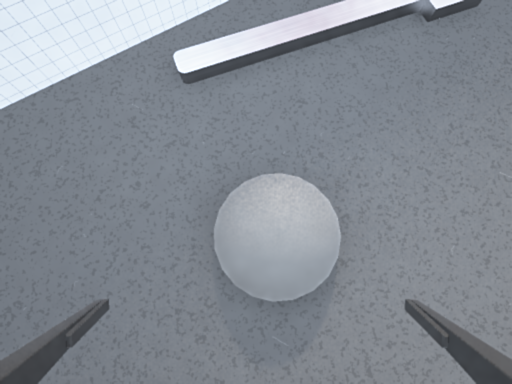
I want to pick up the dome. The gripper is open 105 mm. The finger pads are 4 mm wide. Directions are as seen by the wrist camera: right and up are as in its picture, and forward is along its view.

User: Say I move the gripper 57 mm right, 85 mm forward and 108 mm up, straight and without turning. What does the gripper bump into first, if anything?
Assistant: The table

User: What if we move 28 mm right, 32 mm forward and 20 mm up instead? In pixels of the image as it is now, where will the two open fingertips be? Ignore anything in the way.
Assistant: (204, 234) and (431, 233)

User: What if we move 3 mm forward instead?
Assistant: (114, 300) and (399, 300)

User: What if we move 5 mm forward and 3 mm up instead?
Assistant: (116, 290) and (397, 290)

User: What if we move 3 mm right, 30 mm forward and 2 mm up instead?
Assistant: (149, 274) and (378, 274)
